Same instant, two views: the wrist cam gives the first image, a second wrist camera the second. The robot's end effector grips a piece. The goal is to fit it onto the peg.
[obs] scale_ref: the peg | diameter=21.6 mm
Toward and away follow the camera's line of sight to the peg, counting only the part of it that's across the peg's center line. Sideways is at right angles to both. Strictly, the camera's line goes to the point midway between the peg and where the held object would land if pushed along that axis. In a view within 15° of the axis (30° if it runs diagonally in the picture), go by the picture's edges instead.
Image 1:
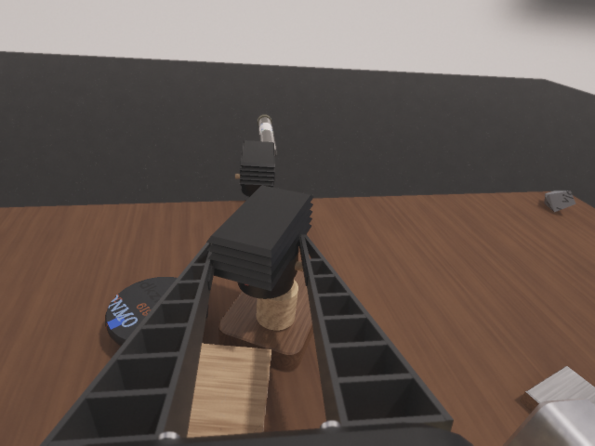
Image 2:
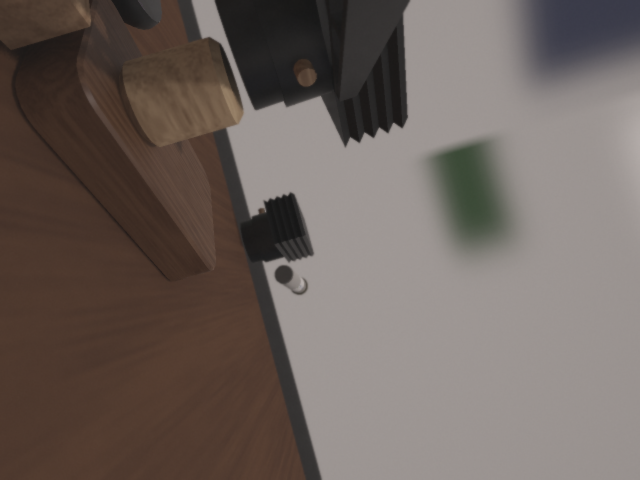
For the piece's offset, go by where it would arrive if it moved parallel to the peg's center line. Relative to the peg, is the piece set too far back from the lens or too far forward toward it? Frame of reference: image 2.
Too far back from the lens, 3.9 mm.

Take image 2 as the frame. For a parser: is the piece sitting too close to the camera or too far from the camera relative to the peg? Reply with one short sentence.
It is too far from the camera.

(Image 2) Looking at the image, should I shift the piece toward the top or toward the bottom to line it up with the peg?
Shift it toward the bottom of the image.

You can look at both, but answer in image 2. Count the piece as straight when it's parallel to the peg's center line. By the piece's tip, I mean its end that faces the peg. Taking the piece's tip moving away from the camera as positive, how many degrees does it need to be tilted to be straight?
2°

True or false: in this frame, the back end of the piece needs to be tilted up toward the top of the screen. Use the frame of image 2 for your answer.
False
